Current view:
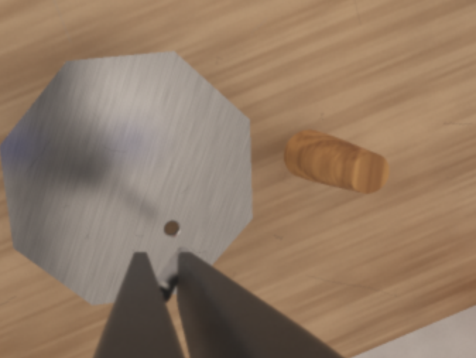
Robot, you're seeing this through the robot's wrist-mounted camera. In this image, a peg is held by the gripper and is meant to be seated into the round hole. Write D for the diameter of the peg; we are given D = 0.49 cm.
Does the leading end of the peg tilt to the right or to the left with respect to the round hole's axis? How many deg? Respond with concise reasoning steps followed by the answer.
Leading end at (183, 254)
50 mm back along its center line: (163, 286)
If it were straight, that would be at (241, 331)
The difference has a component of 74.7 px to the left
At about 4.44 px/mm, that's 74.7 / 4.44 = 16.8 mm
Its tail end leans asin(16.8 / 50) = 20° that way, so its leading end points to the right
=> 20 degrees right
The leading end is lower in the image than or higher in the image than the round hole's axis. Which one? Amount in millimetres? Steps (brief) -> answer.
Leading end at (183, 254), round hole at (172, 228)
Gap along the axis ≈ 24.5 mm
Pushed straight in, it lands at (165, 230)
Its miss has a component of 1.8 px toward the bottom of the picture
Scale that way ≈ 2.67 px/mm
Offset = 1.8 / 2.67 = 0.7 mm
=> 0.7 mm lower
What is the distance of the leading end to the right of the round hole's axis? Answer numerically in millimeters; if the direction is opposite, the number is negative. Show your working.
Leading end at (183, 254), round hole at (172, 228)
Gap along the axis ≈ 24.5 mm
Pushed straight in, it lands at (165, 230)
Its miss has a component of 6.6 px to the left
Scale that way ≈ 2.73 px/mm
Offset = 6.6 / 2.73 = 2.4 mm
=> -2.4
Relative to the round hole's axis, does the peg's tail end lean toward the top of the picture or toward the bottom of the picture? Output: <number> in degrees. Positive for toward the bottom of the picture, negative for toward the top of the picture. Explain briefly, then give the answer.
Leading end at (183, 254)
50 mm back along its center line: (163, 286)
If it were straight, that would be at (241, 331)
The difference has a component of 40.4 px toward the top of the picture
At about 4.23 px/mm, that's 40.4 / 4.23 = 9.6 mm
Its tail end leans asin(9.6 / 50) = 11° that way, so its leading end points toward the bottom of the picture
=> -11
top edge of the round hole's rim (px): (172, 221)
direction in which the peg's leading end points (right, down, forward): [0.23, -0.02, 0.97]
